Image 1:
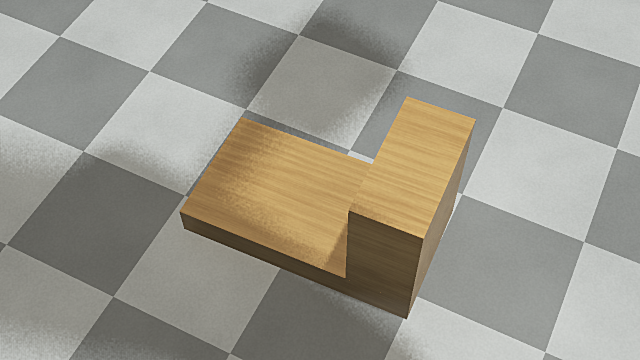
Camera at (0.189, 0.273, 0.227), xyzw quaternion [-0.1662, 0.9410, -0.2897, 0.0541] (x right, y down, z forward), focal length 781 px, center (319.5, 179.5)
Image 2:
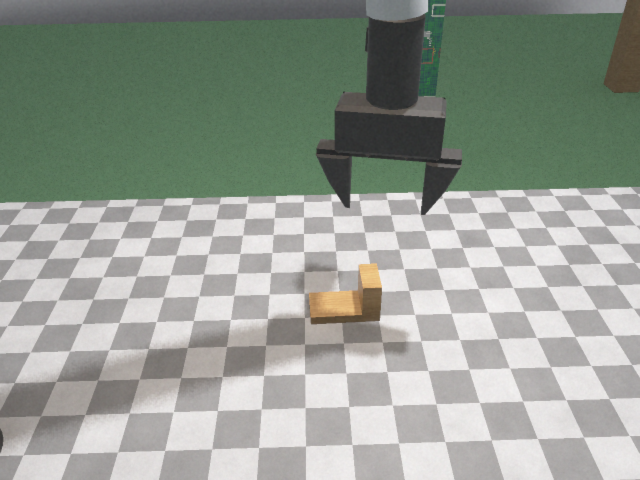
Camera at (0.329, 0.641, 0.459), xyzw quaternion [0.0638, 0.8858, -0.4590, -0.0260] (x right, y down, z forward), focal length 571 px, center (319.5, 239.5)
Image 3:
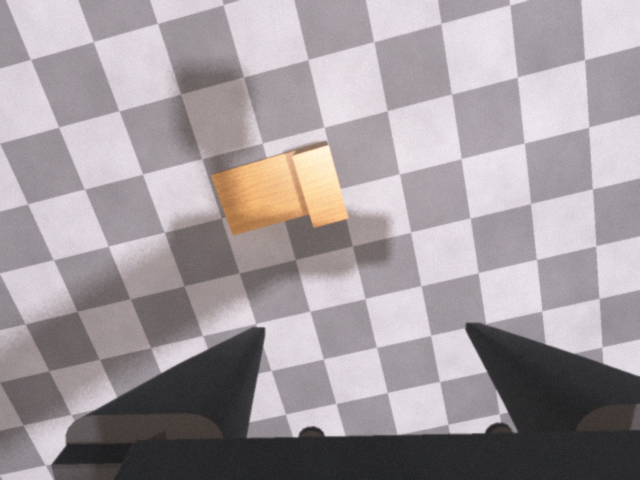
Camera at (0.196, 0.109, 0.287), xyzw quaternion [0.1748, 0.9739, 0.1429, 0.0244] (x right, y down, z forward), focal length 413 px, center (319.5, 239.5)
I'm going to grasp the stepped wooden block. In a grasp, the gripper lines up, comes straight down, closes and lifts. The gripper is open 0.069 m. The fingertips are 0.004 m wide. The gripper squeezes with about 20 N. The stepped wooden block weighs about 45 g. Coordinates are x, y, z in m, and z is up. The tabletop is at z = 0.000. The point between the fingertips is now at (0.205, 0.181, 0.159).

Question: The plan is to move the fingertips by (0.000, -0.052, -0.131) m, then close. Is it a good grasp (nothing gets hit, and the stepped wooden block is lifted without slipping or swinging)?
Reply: Yes.
